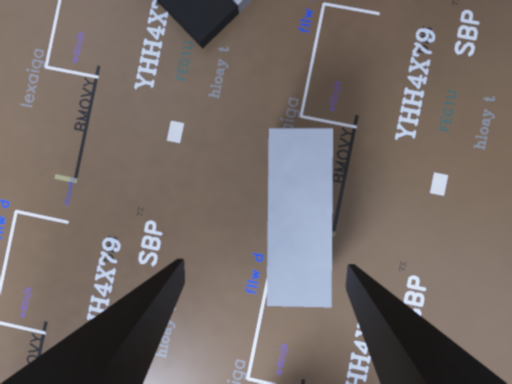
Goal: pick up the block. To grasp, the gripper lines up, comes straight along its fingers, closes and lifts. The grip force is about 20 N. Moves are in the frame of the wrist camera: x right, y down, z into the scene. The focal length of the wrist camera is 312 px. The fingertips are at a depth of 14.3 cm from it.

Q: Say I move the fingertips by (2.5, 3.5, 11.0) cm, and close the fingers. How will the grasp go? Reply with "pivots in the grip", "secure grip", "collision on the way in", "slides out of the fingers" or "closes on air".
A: secure grip

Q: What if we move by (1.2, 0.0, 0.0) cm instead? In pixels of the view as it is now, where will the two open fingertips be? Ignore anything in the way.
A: (211, 270) and (373, 275)

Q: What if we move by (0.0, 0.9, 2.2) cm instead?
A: (194, 276) and (334, 280)
